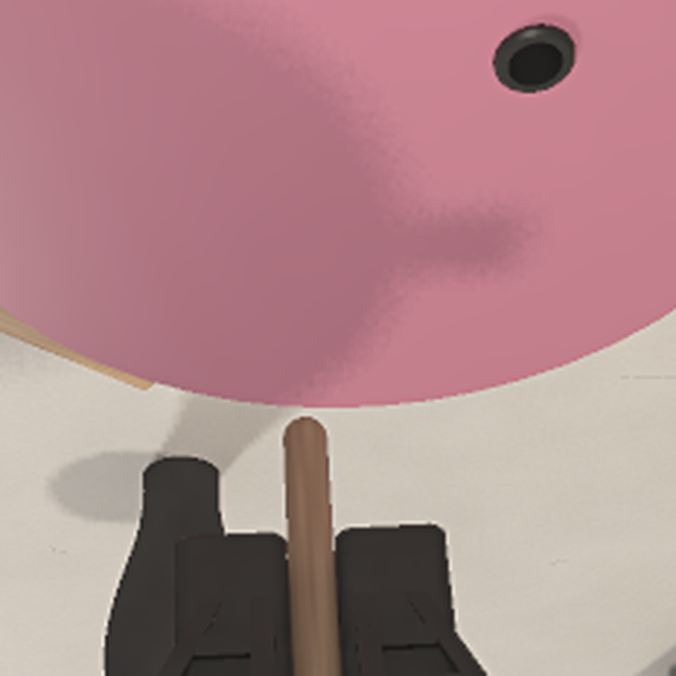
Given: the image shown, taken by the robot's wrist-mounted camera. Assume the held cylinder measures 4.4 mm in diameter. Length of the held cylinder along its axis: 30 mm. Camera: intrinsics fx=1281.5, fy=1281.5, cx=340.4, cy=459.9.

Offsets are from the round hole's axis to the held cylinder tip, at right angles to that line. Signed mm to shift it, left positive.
-26.4 mm

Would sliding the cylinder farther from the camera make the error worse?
Yes

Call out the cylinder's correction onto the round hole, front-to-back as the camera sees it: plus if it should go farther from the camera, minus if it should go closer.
-20.7 mm
